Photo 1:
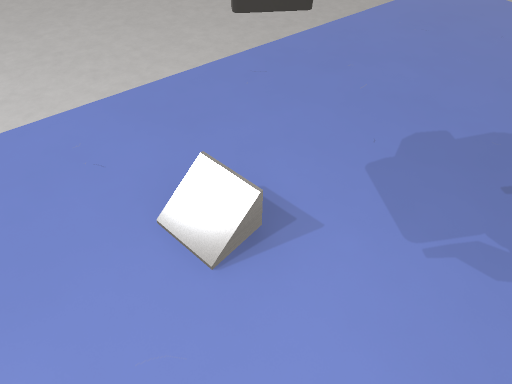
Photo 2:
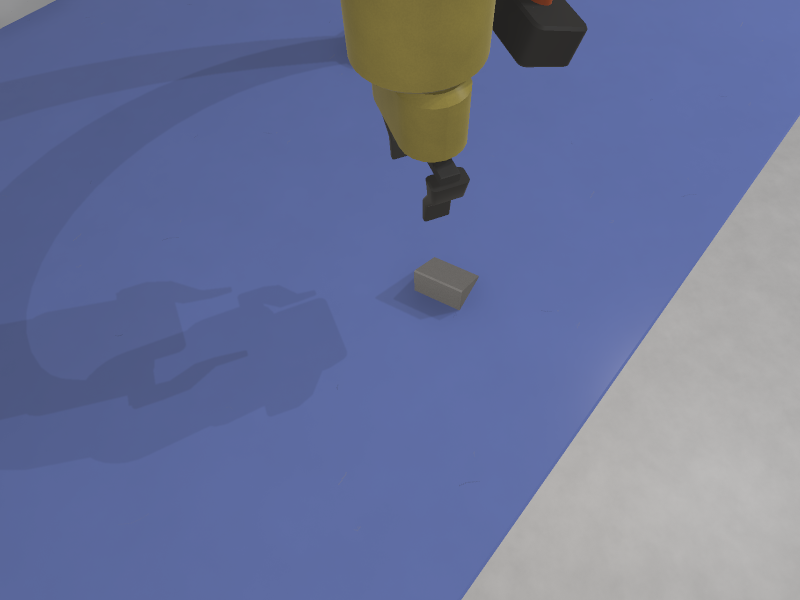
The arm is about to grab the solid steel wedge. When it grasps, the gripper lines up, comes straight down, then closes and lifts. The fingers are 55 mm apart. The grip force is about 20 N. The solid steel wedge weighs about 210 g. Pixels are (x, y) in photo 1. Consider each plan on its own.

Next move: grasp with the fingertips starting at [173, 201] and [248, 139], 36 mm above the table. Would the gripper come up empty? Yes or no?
Yes

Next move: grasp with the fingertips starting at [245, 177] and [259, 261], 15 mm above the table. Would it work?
No.
